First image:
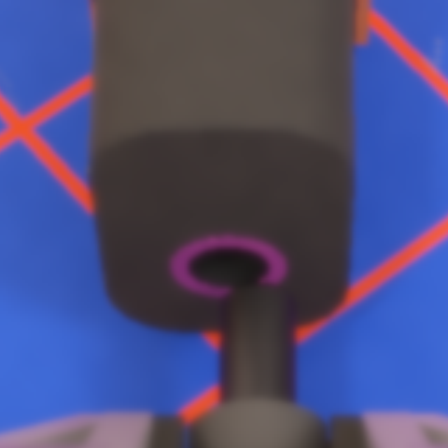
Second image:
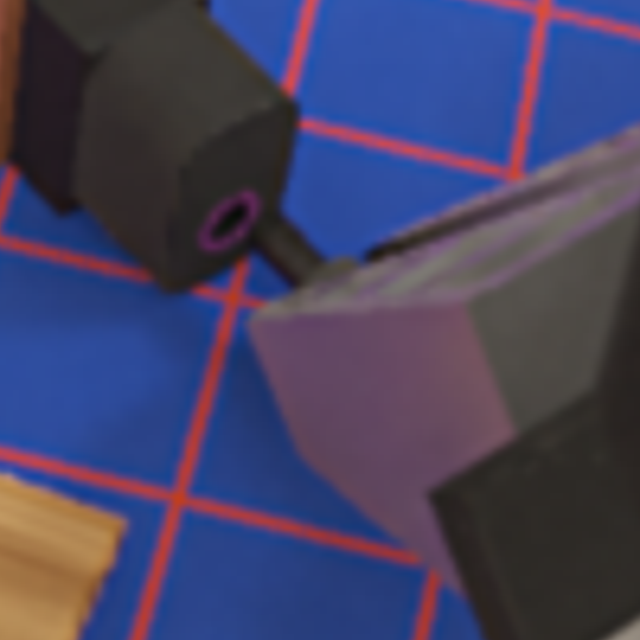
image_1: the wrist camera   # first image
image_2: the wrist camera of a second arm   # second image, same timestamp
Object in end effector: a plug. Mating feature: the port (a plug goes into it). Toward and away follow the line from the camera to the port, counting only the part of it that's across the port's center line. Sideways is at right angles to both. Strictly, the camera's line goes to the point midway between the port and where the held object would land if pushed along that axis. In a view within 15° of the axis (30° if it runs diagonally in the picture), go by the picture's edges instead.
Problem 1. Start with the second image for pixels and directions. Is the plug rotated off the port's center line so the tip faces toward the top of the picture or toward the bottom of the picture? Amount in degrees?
0.0°
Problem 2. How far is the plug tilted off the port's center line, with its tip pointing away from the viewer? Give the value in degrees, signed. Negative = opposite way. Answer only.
0.0
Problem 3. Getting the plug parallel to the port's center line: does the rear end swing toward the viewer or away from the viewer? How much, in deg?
0.0°
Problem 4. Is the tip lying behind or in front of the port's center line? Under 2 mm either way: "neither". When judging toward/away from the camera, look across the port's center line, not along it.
neither
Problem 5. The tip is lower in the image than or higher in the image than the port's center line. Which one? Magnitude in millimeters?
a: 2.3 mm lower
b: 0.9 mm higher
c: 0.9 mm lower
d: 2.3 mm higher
d
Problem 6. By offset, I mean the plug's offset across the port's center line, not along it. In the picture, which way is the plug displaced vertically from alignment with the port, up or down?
Up
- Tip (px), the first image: [257, 294]
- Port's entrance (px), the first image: [228, 267]
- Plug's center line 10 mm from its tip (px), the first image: [257, 418]
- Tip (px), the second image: [260, 224]
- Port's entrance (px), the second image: [229, 221]
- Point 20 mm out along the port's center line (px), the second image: [342, 339]
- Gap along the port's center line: 2.9 mm
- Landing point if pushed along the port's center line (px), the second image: [245, 207]
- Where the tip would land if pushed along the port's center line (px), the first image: [257, 259]
